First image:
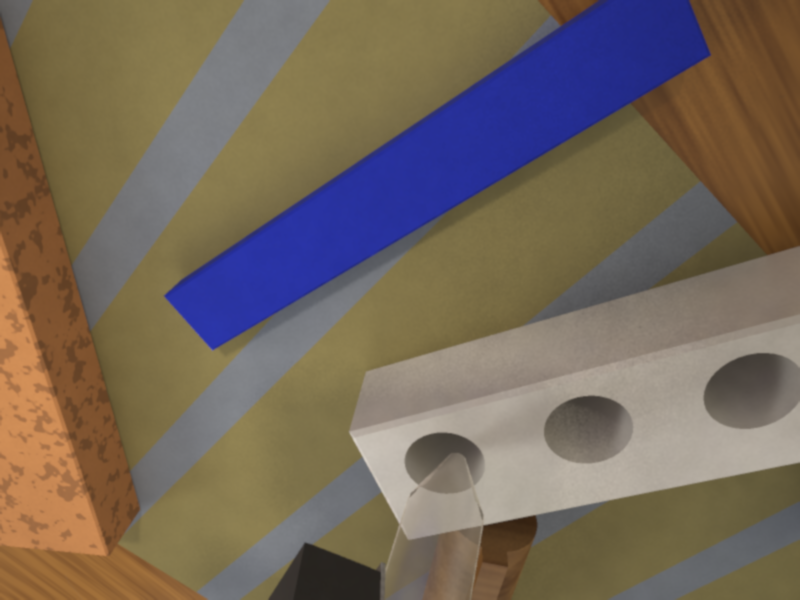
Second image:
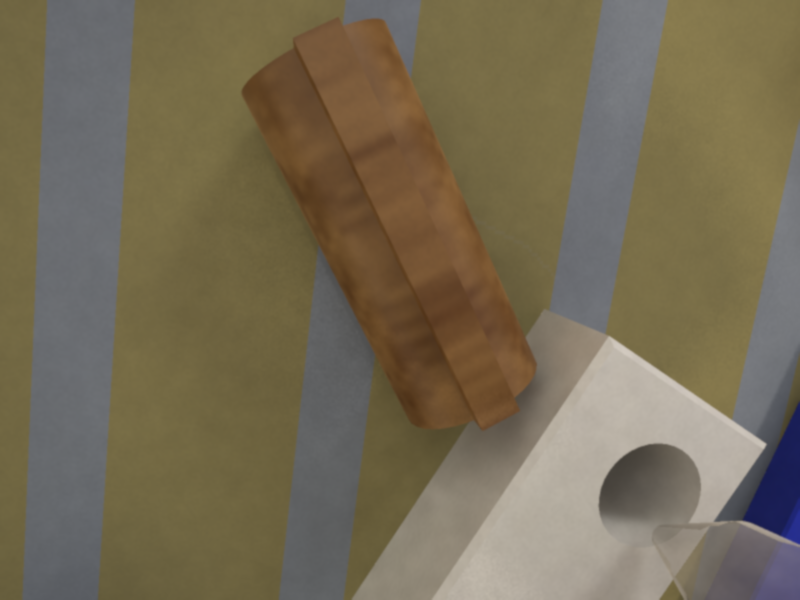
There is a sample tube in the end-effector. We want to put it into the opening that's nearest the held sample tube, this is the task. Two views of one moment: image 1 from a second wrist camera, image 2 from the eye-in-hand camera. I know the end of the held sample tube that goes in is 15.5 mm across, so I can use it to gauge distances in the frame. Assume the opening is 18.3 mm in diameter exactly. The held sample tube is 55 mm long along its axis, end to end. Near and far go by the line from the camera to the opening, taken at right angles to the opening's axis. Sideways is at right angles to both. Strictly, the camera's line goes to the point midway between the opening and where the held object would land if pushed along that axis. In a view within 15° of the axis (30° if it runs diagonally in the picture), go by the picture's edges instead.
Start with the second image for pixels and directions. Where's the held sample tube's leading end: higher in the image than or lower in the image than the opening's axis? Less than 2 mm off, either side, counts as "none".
Lower

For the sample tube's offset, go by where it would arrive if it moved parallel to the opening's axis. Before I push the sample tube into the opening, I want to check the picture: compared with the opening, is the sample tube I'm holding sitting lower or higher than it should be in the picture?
lower

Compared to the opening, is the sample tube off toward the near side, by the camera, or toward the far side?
Toward the far side, 4 mm.

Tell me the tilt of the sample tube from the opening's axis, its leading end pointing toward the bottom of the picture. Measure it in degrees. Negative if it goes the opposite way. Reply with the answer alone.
+10.2
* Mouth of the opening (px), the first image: (444, 464)
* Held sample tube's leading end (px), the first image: (457, 459)
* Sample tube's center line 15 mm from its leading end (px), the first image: (443, 516)
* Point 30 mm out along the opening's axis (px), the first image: (439, 583)
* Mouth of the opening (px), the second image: (650, 496)
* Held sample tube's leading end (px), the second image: (662, 536)
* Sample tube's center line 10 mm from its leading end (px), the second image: (711, 565)
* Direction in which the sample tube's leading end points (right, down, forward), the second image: [-0.24, 0.01, 0.97]
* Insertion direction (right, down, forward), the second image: [-0.16, -0.16, 0.97]
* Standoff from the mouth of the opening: 3 mm
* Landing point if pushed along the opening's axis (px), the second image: (650, 525)
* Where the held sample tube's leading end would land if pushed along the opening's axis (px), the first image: (457, 449)
